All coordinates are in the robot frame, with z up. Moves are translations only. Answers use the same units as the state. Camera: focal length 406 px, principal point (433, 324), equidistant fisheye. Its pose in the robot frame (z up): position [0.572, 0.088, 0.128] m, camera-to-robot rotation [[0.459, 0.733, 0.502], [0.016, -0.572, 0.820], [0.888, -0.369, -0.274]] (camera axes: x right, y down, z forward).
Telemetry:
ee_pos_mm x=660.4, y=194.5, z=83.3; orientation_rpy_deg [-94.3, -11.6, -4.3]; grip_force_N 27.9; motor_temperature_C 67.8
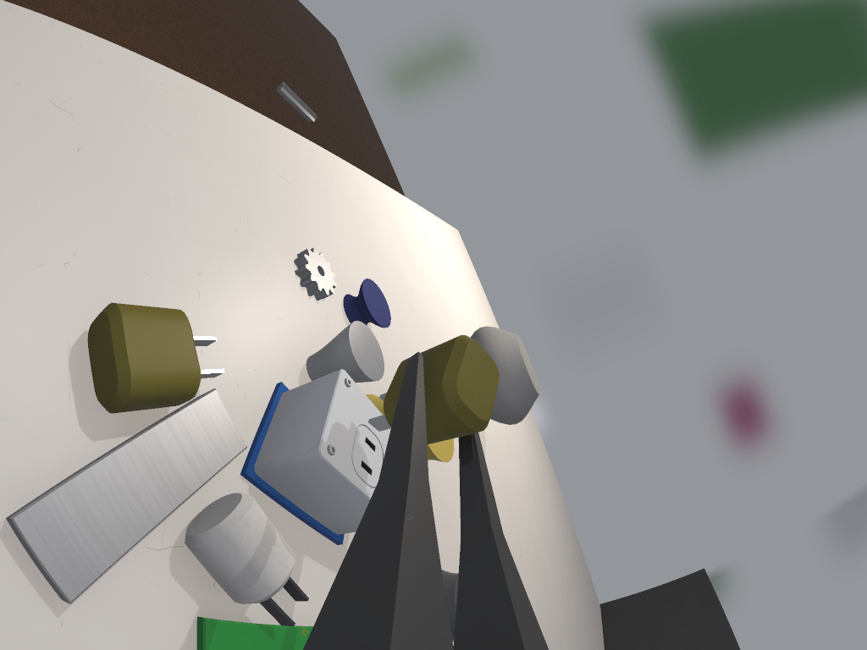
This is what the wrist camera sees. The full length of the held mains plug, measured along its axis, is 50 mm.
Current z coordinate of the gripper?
83.3
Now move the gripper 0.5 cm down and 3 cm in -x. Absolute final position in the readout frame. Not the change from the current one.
x=630.4, y=194.5, z=78.3
